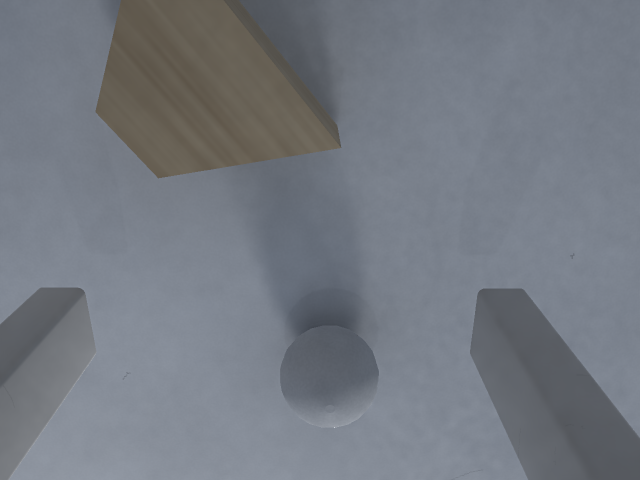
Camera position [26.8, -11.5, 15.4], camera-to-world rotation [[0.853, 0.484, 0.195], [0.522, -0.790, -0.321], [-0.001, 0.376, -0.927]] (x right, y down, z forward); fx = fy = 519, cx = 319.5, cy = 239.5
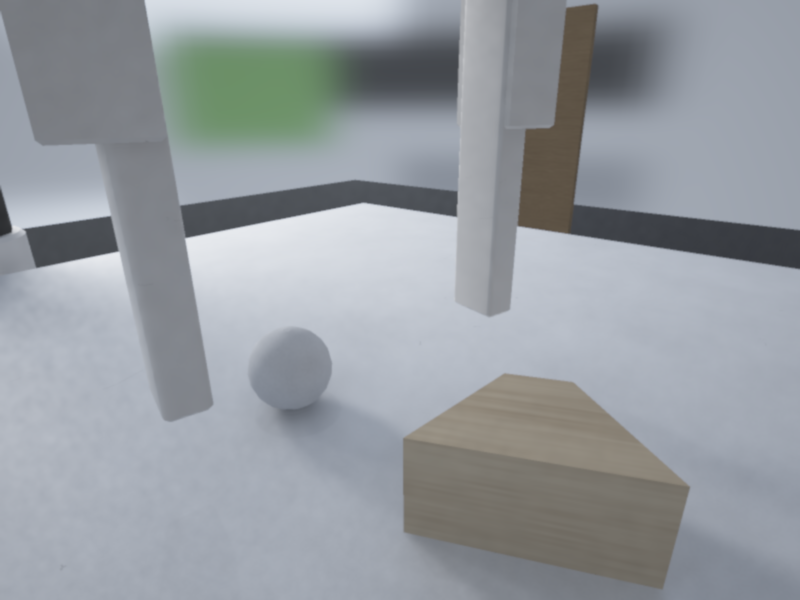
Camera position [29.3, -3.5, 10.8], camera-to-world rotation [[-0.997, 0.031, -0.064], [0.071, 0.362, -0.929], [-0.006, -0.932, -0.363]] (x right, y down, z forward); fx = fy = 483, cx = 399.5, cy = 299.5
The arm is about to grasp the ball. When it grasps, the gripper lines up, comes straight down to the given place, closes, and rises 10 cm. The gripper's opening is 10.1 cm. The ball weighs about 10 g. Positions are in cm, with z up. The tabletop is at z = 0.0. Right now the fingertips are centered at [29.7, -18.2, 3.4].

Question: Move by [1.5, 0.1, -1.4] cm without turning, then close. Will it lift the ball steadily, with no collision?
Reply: No.
